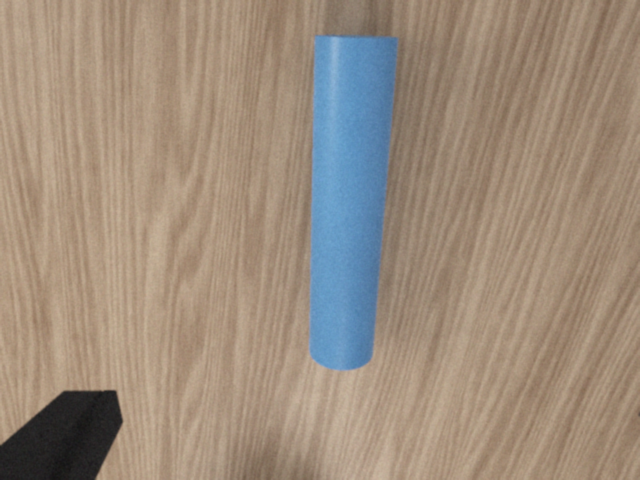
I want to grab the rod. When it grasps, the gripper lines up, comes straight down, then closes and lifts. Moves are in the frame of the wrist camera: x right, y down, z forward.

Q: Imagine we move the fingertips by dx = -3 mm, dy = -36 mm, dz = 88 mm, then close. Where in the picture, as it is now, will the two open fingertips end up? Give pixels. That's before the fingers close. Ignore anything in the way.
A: (208, 228) and (481, 224)

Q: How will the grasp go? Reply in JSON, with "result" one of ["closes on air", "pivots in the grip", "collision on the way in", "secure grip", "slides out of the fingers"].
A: {"result": "slides out of the fingers"}
